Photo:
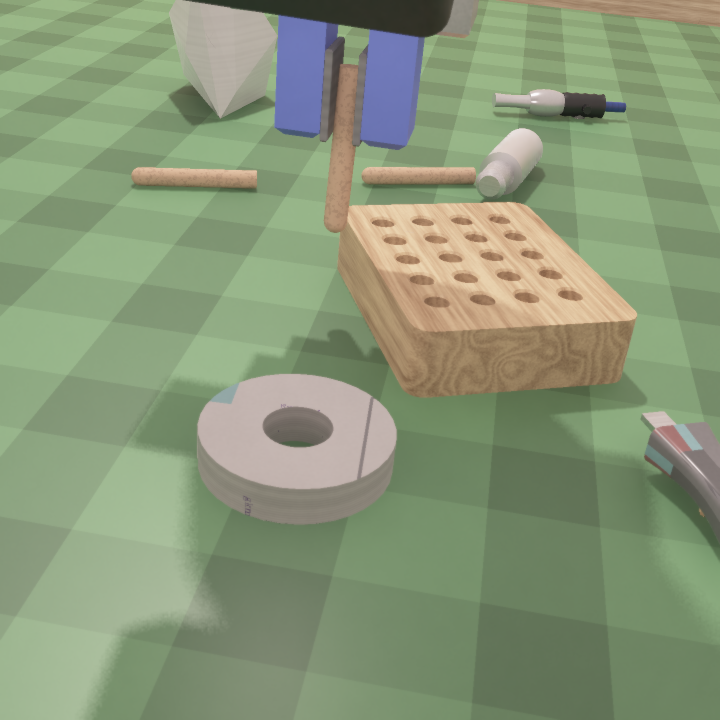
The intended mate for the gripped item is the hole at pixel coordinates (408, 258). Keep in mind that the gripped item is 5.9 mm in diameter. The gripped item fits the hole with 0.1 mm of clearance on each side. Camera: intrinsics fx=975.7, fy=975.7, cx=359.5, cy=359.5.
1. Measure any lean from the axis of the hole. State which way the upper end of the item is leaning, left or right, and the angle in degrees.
Right, 1.7 degrees
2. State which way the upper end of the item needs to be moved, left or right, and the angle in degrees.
Left, 1.7 degrees
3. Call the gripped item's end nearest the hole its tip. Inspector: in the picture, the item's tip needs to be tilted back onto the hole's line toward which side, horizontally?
Right
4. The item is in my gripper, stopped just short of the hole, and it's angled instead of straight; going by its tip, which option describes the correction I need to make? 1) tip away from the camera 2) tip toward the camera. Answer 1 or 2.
1
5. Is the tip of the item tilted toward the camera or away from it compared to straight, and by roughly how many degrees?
Toward the camera, 4.9°
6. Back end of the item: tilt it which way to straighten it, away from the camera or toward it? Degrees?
Toward the camera, 4.9°
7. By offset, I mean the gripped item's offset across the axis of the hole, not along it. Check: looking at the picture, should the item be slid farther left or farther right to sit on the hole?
Farther right
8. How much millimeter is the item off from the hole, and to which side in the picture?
19.2 mm to the left
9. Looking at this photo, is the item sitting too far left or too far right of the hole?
It's sitting too far left.
